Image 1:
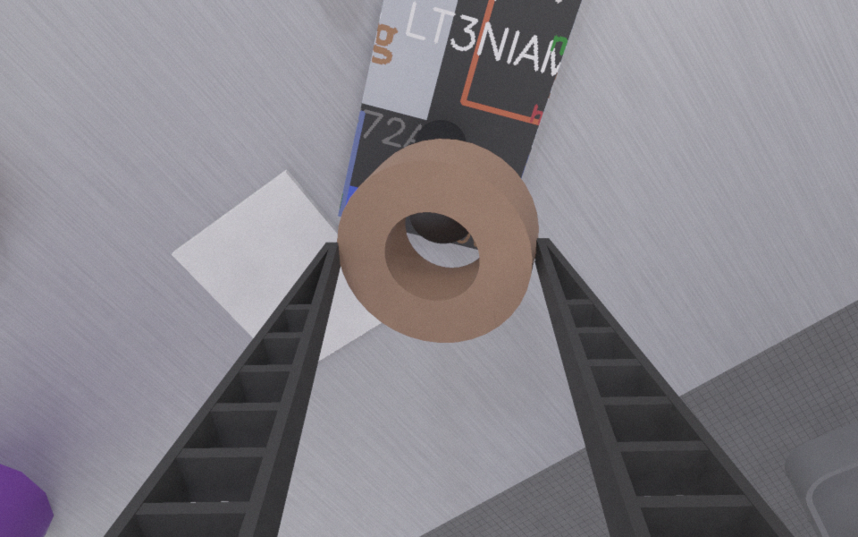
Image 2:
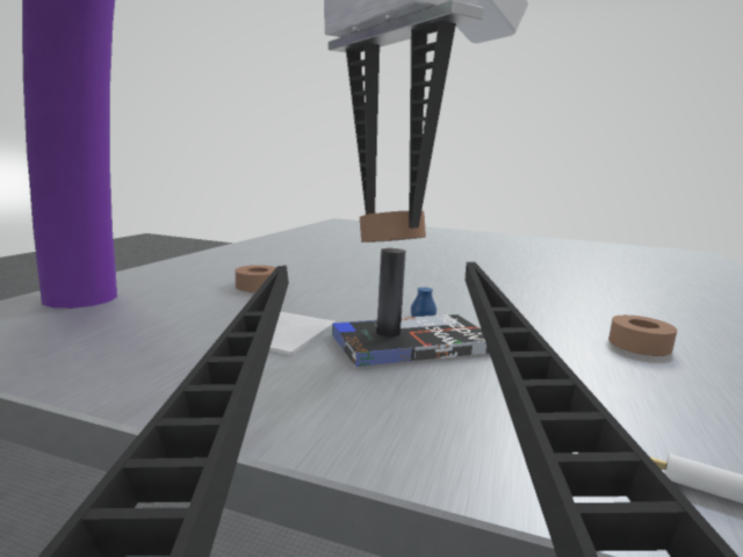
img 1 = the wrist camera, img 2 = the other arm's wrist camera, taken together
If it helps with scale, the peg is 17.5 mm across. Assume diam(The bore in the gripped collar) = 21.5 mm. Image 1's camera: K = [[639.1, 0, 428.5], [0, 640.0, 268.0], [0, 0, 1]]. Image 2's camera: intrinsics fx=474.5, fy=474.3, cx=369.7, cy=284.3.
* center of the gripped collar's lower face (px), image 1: (447, 227)
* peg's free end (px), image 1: (443, 212)
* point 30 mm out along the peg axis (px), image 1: (446, 265)
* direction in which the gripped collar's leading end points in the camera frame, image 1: [0.23, -0.44, 0.87]
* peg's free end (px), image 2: (393, 250)
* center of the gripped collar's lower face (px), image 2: (393, 240)
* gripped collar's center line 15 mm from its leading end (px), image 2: (391, 217)
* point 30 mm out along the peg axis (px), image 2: (396, 206)
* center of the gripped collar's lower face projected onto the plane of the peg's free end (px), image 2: (392, 250)
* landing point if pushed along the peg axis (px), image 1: (447, 216)
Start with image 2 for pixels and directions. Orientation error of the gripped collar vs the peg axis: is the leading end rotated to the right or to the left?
right
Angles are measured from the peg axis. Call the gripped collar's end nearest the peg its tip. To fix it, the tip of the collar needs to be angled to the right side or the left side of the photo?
It needs to be angled to the left side.
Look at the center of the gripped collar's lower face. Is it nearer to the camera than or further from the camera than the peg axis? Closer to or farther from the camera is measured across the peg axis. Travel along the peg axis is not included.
nearer
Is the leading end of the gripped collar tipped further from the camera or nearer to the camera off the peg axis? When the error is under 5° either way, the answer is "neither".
nearer
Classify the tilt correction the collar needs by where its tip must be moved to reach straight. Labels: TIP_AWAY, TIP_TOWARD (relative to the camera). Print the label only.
TIP_AWAY
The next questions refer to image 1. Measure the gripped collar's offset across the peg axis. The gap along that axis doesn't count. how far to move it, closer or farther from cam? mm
closer, 1.1 mm
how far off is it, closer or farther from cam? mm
farther, 1.1 mm
